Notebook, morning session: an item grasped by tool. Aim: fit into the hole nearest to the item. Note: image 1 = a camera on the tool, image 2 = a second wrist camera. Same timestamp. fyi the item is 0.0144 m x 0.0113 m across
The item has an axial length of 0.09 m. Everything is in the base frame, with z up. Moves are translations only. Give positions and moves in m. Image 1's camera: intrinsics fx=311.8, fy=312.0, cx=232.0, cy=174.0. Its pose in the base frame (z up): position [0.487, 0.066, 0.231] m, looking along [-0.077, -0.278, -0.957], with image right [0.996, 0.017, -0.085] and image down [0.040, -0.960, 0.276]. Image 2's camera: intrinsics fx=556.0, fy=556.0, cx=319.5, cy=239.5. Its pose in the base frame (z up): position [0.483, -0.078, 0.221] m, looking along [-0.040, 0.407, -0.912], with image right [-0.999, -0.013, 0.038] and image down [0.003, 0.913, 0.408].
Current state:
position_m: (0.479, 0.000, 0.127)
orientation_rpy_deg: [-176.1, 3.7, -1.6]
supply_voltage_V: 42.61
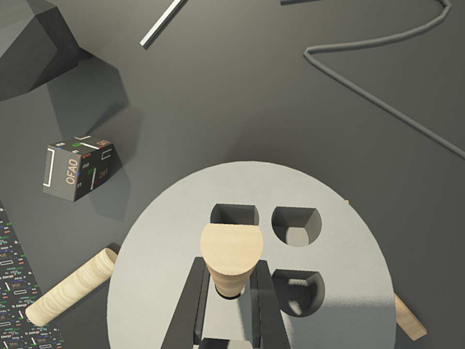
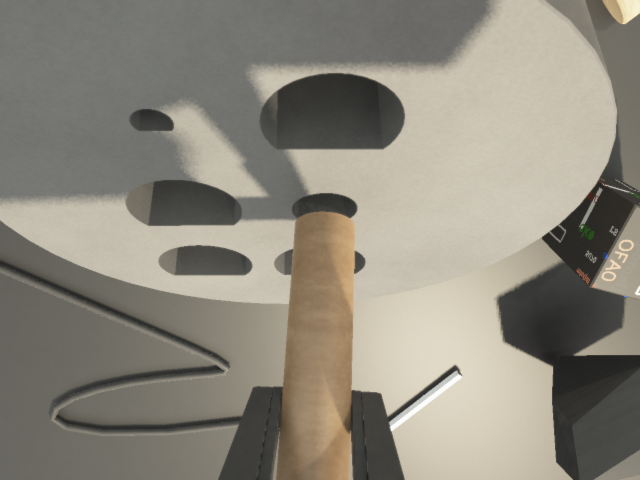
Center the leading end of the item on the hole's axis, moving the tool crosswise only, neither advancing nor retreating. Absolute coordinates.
(0.479, 0.000, 0.127)
